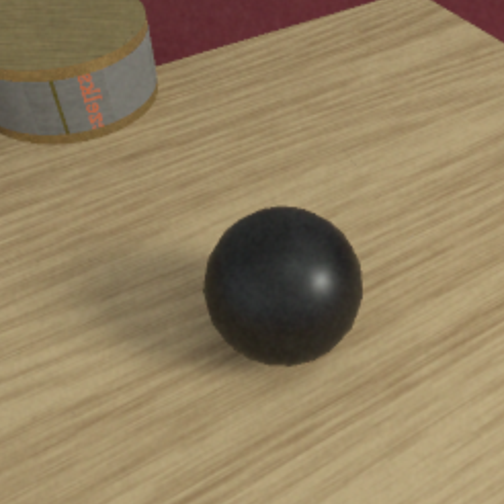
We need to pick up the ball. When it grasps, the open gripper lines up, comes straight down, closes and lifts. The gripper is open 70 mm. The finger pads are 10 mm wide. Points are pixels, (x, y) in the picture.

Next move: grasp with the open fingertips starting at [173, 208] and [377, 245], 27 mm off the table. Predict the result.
A finger catches its edge, and pushes it aside.
